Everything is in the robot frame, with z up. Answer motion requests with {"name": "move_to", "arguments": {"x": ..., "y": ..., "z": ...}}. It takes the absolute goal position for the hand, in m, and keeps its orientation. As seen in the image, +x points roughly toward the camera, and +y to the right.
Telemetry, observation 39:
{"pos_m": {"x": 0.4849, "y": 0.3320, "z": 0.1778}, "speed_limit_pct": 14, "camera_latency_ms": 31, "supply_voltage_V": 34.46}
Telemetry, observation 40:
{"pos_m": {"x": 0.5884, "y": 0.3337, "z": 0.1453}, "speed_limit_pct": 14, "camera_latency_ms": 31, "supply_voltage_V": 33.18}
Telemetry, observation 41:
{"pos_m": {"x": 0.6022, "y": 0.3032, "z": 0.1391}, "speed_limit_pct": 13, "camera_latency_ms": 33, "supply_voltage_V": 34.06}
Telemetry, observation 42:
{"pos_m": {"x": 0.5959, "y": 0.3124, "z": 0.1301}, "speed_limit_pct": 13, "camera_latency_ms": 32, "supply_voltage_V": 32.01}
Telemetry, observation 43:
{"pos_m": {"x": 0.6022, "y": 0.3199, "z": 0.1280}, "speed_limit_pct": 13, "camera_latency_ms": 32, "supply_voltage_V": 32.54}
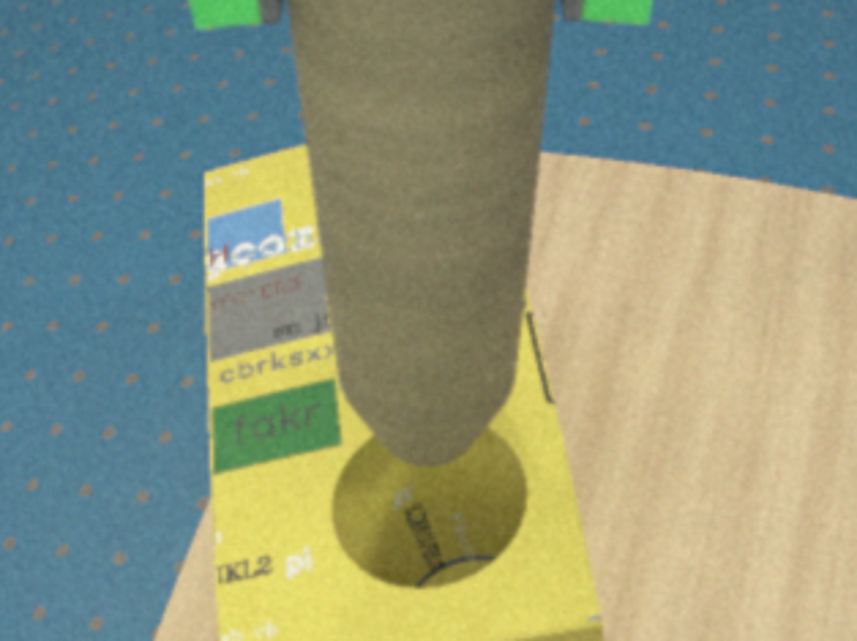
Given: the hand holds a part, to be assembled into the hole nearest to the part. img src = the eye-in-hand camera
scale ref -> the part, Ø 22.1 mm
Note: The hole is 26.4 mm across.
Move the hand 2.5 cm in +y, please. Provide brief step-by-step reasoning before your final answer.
Now at {"x": 0.6022, "y": 0.3199, "z": 0.1280}
Move by {"x": 0.0000, "y": 0.0250, "z": 0.0000}
x: 0.6022 + 0.0000 = 0.6022
y: 0.3199 + 0.0250 = 0.3449
z: 0.1280 + 0.0000 = 0.1280
So: {"name": "move_to", "arguments": {"x": 0.6022, "y": 0.3449, "z": 0.1280}}

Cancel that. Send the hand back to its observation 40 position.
{"name": "move_to", "arguments": {"x": 0.5884, "y": 0.3337, "z": 0.1453}}
